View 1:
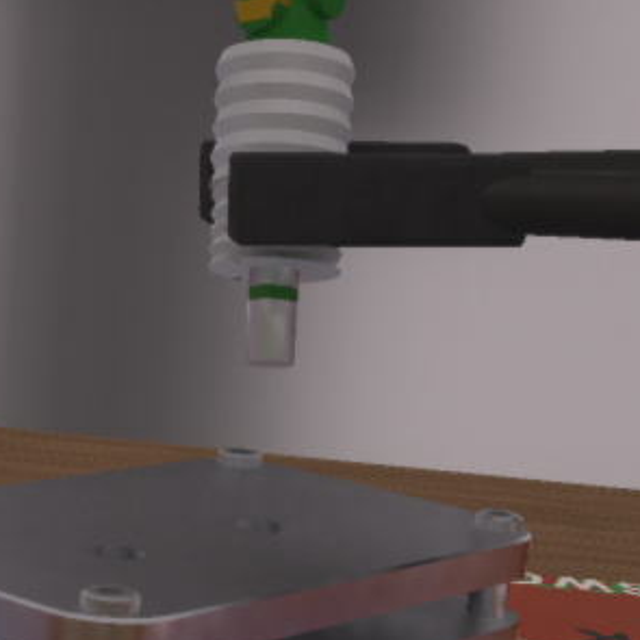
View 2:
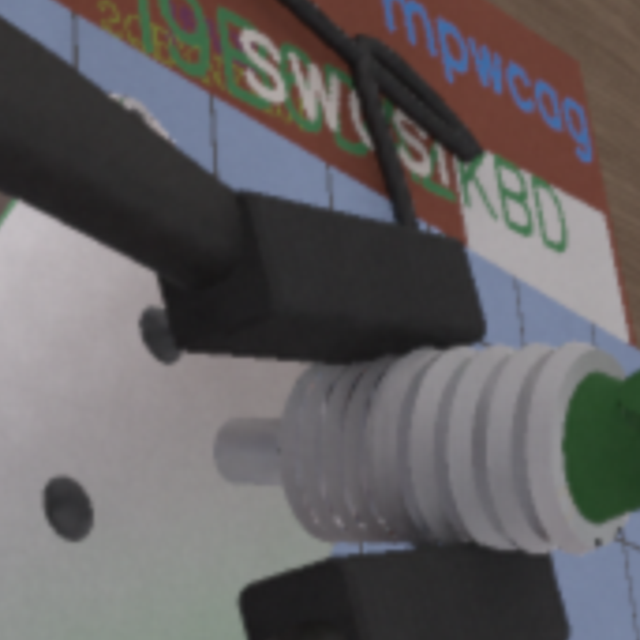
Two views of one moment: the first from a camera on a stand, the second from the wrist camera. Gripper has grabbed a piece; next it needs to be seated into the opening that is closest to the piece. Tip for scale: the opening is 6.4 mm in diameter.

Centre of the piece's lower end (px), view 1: (269, 364)
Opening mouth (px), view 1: (264, 526)
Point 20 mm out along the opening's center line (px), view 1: (281, 358)
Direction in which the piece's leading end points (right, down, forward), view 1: [-0.06, 1.00, -0.02]
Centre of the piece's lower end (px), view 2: (233, 451)
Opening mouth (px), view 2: (68, 508)
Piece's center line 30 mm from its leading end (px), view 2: (532, 448)
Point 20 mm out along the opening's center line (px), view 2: (229, 444)
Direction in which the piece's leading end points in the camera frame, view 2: [-0.84, 0.01, 0.54]
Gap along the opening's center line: 19 mm
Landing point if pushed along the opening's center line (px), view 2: (79, 512)
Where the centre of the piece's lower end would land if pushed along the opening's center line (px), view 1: (253, 524)
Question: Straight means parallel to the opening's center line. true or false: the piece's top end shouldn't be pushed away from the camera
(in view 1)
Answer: true
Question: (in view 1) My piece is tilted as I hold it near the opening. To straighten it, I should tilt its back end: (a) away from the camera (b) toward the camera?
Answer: b
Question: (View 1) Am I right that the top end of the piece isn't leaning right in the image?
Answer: Yes
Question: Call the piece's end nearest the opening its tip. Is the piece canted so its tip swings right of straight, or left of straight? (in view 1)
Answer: Right
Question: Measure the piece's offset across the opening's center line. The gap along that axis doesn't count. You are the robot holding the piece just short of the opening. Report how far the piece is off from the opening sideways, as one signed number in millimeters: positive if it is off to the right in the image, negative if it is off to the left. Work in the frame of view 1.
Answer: -1 mm
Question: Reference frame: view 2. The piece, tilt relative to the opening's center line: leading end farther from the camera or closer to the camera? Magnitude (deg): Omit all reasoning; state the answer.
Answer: Farther, 4°
